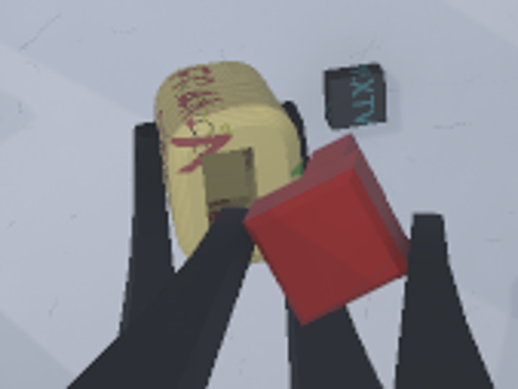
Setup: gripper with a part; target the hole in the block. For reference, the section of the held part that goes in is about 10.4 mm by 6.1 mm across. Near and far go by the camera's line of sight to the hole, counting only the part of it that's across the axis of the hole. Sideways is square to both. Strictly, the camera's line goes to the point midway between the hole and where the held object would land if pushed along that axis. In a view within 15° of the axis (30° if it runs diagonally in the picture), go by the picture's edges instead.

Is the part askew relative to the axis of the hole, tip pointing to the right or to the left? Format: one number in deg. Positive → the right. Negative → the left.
17

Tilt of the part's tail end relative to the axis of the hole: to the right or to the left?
Left

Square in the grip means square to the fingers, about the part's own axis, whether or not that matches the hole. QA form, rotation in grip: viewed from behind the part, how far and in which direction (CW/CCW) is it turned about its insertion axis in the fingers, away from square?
29° CCW

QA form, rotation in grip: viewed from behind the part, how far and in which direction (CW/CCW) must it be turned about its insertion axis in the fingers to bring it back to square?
29° CW

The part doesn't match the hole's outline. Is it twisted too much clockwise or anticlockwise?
anticlockwise

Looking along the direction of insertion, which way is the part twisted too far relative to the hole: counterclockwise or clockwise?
counterclockwise

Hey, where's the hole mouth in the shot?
(231, 190)

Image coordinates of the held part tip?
(349, 173)

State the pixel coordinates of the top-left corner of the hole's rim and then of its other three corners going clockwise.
(200, 155), (253, 147), (261, 224), (209, 234)

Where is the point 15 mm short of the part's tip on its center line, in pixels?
(338, 212)

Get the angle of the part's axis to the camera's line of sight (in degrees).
20

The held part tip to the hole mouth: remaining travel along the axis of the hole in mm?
3.0 mm

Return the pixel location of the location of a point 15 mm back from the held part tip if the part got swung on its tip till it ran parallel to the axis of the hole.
(375, 209)

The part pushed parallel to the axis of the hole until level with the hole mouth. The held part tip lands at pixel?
(345, 166)
